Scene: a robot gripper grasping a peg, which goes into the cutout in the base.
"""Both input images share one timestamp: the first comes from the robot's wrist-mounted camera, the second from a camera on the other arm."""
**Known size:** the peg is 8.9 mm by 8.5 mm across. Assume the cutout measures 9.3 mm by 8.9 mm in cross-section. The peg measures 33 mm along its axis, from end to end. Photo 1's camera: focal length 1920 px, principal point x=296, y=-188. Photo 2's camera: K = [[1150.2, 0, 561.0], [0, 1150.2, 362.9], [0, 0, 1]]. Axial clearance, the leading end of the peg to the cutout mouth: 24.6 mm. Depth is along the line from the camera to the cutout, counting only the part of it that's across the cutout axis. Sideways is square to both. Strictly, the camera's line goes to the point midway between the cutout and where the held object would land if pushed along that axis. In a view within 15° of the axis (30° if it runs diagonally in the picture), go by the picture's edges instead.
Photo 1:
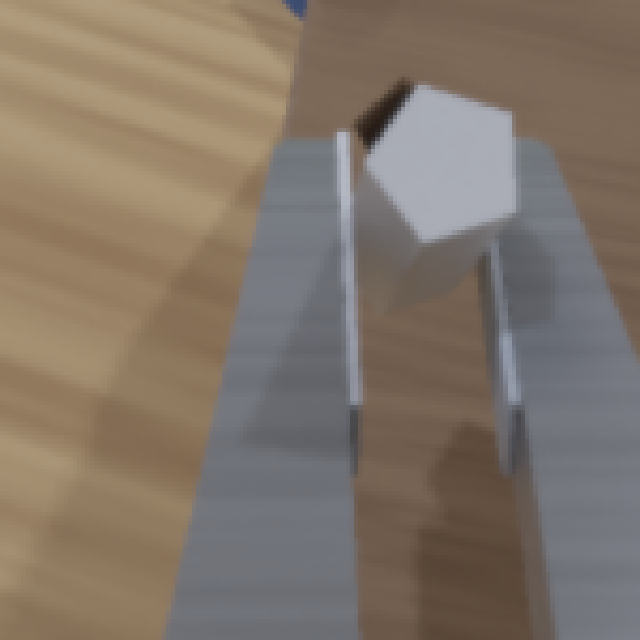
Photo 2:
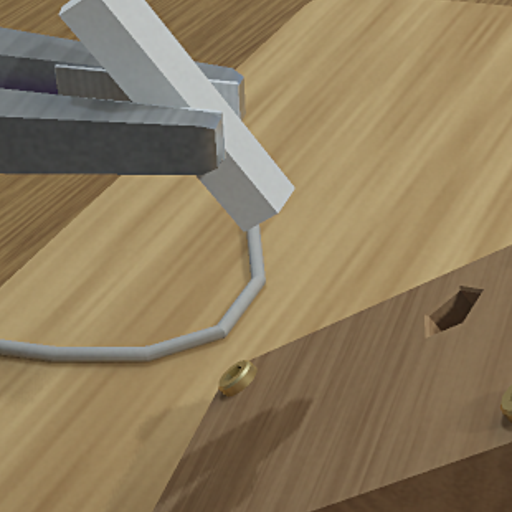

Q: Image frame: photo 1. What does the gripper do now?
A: Tilt the peg's tail end 2° down in the image, pivoting on its tip. Turn it 11° clockwise, as seen from its tail end. Move the peg 3.2 mm right and 12.6 mm up in the image. Then slide it straight in.
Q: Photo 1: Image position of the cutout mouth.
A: x=411, y=138
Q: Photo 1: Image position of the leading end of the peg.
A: x=398, y=254
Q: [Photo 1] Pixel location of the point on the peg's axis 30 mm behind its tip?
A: x=441, y=173
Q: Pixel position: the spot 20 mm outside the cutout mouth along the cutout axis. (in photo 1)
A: x=432, y=93
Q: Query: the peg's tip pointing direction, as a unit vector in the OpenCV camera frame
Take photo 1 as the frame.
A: [-0.03, 0.37, 0.93]
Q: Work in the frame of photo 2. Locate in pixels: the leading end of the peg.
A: x=266, y=208
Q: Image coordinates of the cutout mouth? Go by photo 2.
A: x=451, y=309
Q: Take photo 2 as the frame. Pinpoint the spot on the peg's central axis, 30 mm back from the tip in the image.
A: x=106, y=15
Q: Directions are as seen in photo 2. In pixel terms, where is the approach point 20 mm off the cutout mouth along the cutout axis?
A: x=361, y=200
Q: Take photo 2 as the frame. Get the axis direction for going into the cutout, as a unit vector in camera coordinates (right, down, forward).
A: [0.53, 0.68, 0.51]
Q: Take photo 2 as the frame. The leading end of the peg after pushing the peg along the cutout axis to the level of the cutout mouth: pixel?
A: x=380, y=337
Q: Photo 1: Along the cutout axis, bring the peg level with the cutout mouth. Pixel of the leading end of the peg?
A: x=377, y=287
